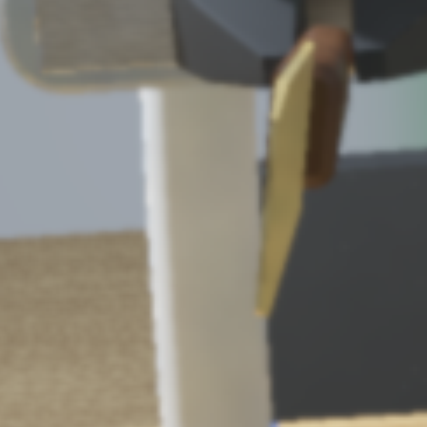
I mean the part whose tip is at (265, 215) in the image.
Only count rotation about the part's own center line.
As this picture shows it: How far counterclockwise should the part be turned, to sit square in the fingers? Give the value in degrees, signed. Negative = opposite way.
8.9

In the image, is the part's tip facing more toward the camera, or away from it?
toward

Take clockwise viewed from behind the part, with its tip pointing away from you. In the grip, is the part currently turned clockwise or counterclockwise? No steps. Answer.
counterclockwise

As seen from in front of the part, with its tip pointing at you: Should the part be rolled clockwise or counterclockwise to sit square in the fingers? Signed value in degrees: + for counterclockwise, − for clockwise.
8.9

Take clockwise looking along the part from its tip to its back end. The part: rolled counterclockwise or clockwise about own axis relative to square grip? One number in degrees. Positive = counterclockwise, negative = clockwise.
-8.9
